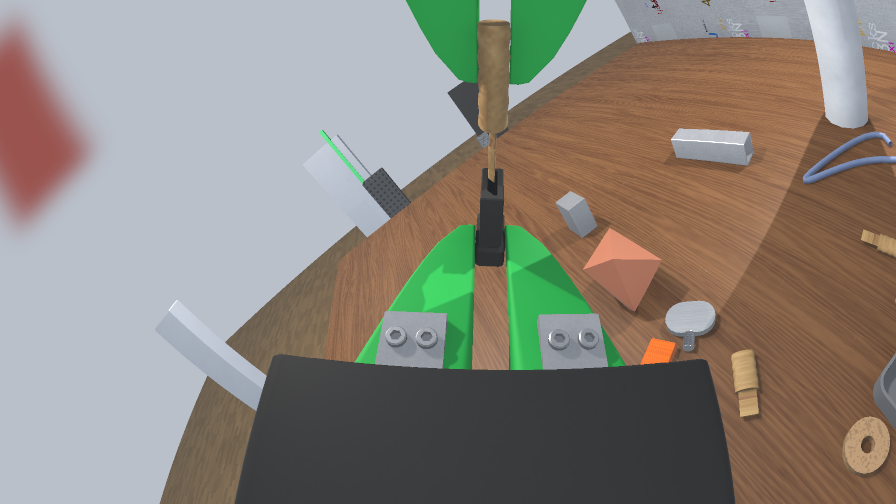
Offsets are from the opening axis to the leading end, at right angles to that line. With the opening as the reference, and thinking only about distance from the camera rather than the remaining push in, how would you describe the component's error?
Further from the camera than the target
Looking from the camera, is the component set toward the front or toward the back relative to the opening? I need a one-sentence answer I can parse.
It is set toward the back.
